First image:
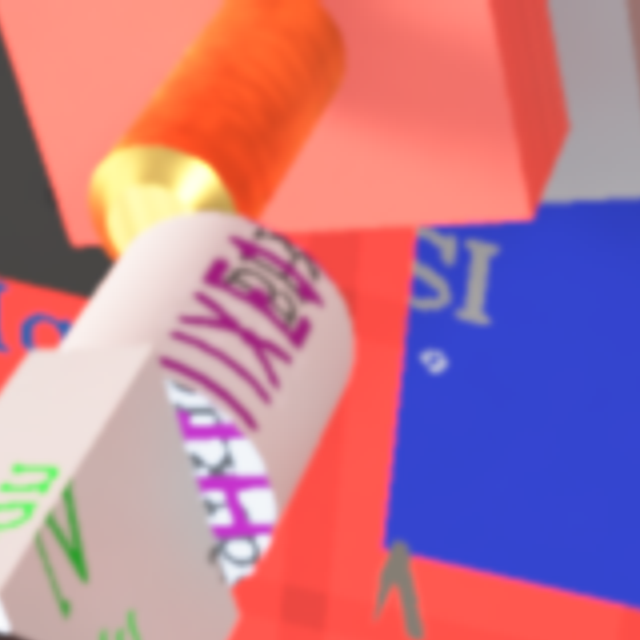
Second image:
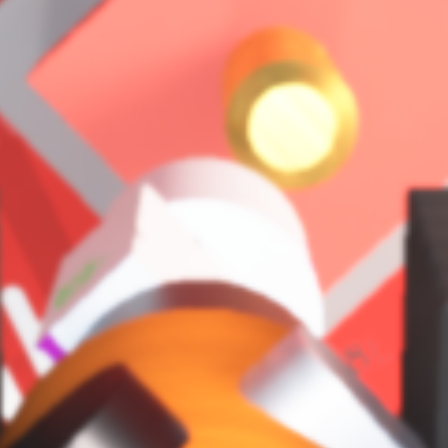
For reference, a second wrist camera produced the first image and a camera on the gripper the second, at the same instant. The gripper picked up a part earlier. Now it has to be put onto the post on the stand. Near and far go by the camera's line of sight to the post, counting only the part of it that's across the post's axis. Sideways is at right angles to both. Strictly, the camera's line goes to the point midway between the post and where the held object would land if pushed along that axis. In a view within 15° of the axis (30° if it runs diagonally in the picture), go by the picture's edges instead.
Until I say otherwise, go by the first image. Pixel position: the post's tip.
(156, 231)
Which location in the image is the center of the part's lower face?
(234, 325)
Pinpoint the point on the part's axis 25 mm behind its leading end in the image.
(84, 581)
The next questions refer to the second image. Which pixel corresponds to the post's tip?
(292, 127)
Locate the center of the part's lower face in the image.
(200, 263)
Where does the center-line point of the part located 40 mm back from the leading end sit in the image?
(199, 432)
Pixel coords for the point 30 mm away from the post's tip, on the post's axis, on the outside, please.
(313, 198)
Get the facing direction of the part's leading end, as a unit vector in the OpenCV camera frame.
[-0.06, -0.21, 0.98]
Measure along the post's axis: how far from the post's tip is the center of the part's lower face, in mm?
14.0 mm
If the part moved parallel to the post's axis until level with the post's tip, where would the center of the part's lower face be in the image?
(201, 225)
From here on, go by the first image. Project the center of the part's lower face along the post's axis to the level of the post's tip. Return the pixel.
(300, 212)
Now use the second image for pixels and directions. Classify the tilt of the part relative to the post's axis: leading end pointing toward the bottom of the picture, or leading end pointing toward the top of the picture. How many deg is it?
0 degrees
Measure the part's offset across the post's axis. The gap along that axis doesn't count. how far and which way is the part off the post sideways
6.1 mm left
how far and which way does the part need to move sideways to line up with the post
6.1 mm right
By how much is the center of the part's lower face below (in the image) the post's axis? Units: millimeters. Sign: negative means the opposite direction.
+6.4
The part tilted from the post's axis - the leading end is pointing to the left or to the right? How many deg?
0 degrees
